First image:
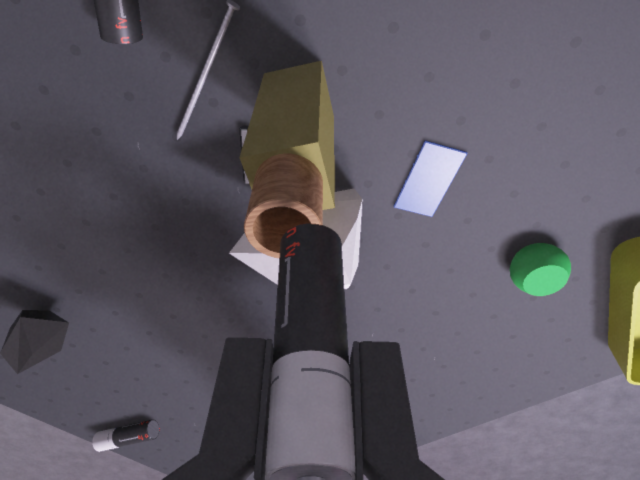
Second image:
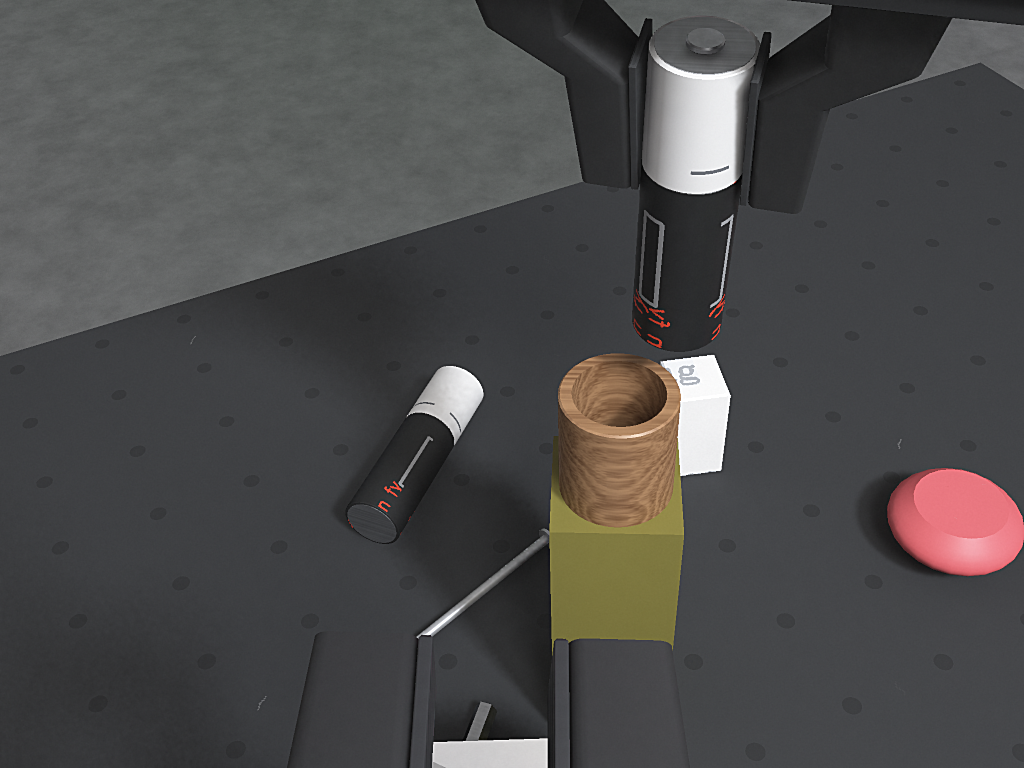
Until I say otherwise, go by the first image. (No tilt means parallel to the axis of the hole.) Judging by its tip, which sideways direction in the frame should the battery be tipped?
Right
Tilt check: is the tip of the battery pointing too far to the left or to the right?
left
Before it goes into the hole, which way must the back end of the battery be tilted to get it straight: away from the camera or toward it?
The back end must be tilted 5° toward the camera.
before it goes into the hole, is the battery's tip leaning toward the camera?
yes
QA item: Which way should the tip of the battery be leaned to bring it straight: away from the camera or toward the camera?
The tip should be leaned 5° away from the camera.
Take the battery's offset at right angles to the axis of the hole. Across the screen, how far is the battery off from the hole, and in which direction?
9 mm to the right
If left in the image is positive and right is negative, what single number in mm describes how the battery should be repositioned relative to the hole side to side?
+9 mm
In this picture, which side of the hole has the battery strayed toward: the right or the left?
It has strayed toward the right.
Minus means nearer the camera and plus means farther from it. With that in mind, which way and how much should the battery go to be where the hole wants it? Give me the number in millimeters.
+9 mm
